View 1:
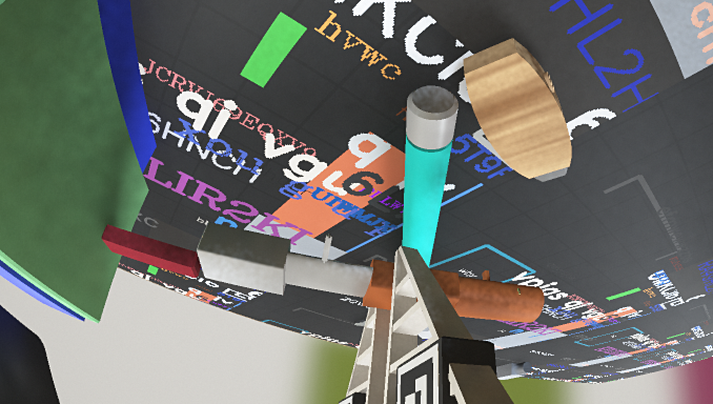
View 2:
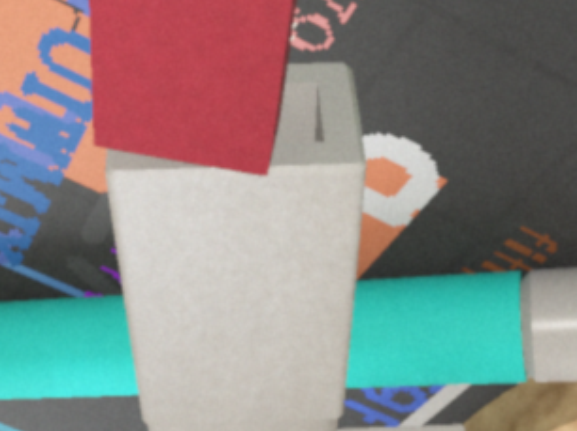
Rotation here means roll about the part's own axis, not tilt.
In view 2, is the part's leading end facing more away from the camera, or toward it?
toward
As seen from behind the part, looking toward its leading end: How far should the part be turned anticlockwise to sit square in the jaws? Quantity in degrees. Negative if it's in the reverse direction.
4
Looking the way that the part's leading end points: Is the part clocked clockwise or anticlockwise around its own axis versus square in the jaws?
clockwise
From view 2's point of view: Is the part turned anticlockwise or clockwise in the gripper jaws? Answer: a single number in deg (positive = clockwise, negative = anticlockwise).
-4
